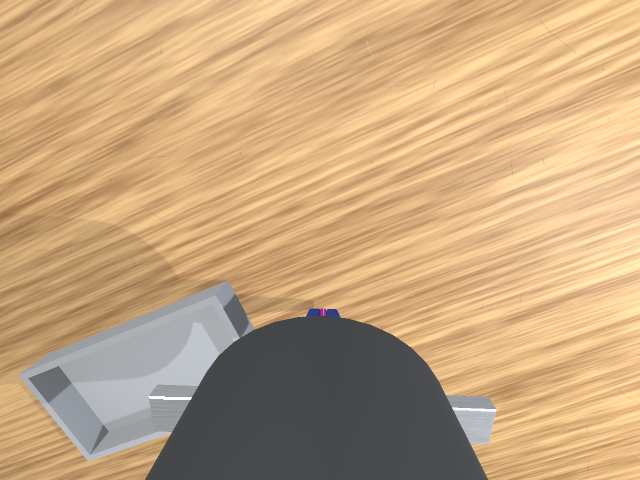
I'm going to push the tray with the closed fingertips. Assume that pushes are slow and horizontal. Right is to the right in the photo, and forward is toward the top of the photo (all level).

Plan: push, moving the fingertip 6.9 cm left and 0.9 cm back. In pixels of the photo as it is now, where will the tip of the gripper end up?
[200, 325]

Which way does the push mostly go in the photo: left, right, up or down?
left

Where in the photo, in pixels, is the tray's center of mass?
[158, 370]

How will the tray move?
It slides, and turns counterclockwise by about 10° (seen from above).
